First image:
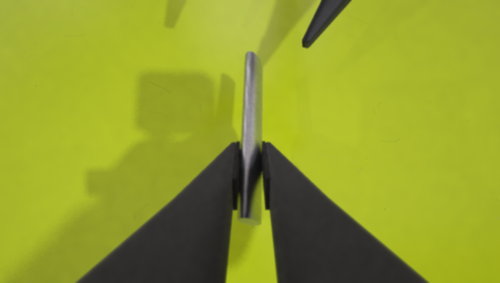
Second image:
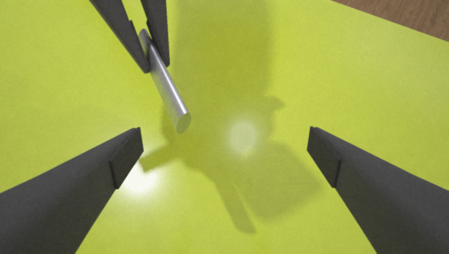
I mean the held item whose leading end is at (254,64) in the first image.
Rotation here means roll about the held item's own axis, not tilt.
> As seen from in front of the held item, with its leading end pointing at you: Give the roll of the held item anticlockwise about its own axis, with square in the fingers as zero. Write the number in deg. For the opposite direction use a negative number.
-15
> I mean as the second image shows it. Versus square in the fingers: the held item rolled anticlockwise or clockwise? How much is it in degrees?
clockwise, 15 deg
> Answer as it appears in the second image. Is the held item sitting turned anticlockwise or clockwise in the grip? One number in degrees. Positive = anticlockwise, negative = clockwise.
-15
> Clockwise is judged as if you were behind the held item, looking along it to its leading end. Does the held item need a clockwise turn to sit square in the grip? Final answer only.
yes
